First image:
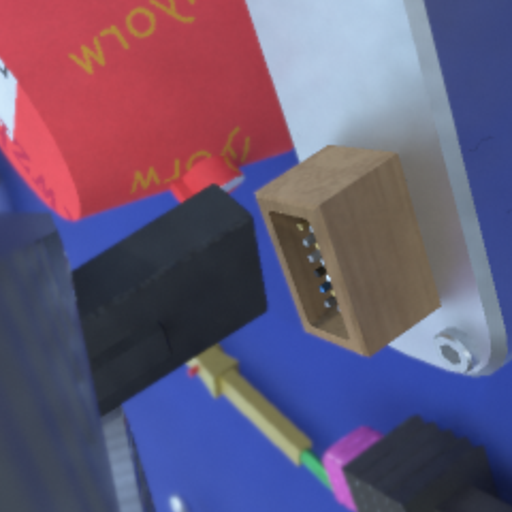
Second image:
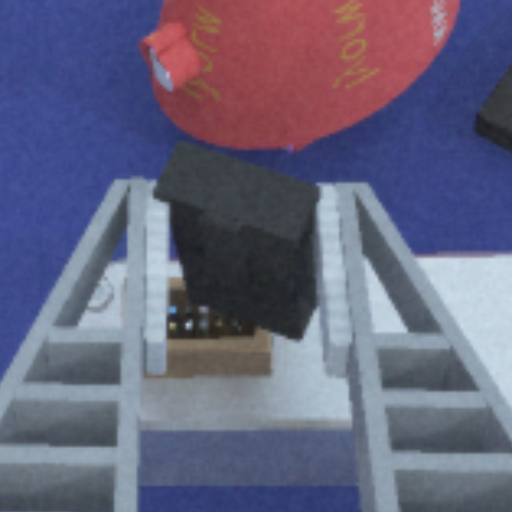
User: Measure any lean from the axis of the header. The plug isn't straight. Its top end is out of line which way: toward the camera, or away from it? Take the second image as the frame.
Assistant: away
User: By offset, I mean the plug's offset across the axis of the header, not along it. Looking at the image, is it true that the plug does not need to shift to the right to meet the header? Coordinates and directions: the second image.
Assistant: Yes
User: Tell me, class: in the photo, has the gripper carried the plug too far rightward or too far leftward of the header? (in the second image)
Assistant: It has carried it too far rightward.
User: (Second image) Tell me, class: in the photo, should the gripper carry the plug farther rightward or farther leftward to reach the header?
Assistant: It should carry it farther leftward.
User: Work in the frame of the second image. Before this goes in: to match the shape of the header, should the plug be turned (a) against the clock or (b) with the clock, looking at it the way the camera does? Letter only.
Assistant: a
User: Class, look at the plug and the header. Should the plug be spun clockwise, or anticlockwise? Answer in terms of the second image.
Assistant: anticlockwise
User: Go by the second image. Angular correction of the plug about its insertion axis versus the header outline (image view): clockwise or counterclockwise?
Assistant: counterclockwise
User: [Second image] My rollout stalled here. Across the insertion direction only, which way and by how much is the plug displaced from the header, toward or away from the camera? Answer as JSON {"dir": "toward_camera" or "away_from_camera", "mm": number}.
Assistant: {"dir": "toward_camera", "mm": 1.8}
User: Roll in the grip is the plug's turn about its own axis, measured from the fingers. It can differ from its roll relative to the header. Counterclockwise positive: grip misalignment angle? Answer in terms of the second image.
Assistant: -25°
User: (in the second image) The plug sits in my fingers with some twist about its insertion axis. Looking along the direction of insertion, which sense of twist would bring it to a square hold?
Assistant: Counterclockwise
